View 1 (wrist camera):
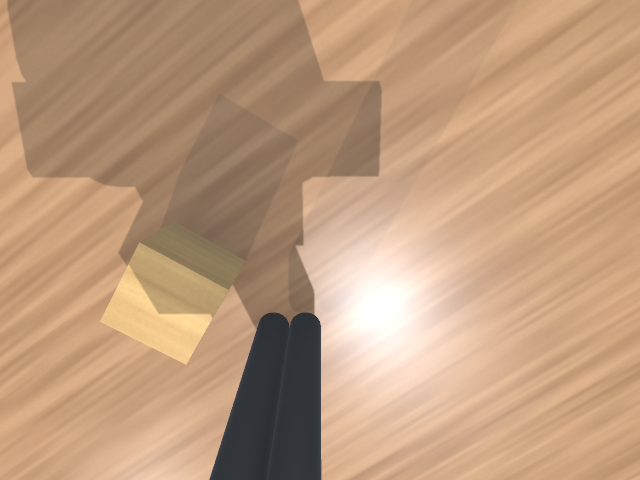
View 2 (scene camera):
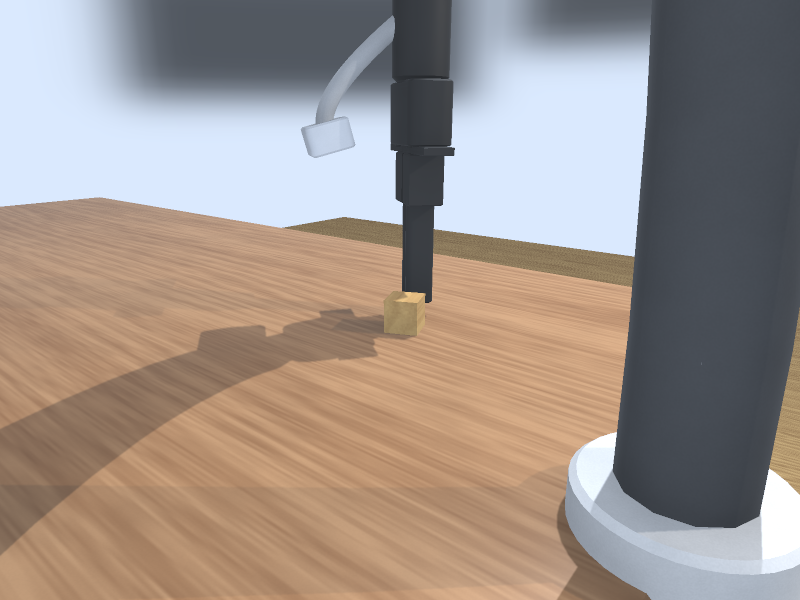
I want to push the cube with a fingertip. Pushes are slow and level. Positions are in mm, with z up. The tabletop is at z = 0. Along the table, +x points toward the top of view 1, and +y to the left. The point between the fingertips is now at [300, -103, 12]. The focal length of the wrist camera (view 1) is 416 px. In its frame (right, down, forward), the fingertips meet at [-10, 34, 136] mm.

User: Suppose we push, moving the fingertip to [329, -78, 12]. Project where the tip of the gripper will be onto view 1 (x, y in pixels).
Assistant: [206, 259]

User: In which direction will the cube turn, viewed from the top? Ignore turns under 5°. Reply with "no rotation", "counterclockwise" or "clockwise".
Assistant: counterclockwise

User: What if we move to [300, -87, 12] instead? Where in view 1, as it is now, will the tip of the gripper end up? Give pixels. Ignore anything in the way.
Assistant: [241, 343]
